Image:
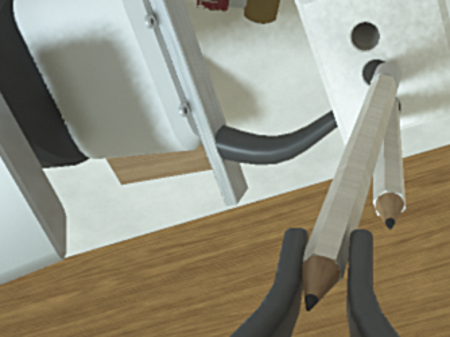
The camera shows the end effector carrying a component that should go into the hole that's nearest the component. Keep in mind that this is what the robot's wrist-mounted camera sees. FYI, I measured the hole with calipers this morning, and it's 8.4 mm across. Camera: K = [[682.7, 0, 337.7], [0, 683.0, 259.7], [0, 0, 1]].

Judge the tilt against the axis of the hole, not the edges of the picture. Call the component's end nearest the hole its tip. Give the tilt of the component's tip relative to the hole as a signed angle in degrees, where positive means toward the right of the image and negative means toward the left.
+7°
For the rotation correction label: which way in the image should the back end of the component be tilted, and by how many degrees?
Right, 7°
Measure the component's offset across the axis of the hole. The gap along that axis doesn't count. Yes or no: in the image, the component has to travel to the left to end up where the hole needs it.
Yes
